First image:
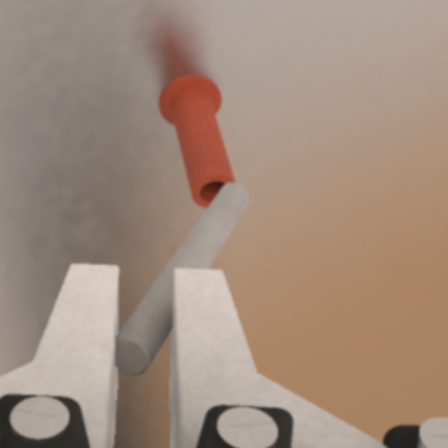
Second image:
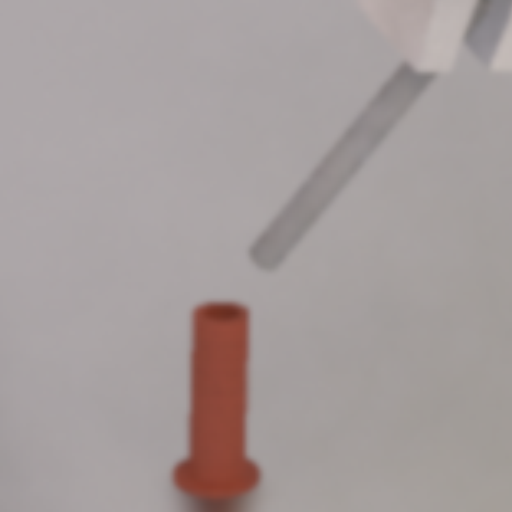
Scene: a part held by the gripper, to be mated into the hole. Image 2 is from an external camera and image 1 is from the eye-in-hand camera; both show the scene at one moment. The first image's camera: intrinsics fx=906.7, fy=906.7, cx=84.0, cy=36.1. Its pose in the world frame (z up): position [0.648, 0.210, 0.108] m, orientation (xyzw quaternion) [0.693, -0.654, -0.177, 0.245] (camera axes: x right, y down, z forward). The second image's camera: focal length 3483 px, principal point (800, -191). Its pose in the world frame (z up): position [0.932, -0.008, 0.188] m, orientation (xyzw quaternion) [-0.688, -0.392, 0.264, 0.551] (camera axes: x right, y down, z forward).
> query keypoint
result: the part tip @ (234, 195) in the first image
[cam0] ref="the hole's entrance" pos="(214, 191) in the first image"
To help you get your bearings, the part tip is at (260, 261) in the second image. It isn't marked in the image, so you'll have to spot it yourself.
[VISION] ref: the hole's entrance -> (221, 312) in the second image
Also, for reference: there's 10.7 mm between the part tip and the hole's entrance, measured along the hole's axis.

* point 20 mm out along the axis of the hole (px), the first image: (241, 291)
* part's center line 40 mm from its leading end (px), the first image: (147, 328)
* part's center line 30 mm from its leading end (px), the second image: (403, 88)
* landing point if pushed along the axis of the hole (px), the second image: (258, 339)
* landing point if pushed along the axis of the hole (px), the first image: (220, 146)

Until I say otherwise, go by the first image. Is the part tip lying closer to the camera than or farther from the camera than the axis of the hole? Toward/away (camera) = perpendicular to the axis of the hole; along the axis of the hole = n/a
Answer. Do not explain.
closer

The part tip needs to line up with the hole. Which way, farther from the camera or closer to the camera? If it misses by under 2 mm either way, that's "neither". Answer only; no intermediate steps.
farther

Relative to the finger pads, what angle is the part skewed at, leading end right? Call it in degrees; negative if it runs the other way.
+17.8

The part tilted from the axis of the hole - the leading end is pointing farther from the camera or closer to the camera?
farther

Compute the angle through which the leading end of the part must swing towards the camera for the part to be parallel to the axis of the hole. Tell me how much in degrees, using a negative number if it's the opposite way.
+30.0

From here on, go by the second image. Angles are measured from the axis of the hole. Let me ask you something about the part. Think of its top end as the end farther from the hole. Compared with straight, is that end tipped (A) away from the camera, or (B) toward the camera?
B

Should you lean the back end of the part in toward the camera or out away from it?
away
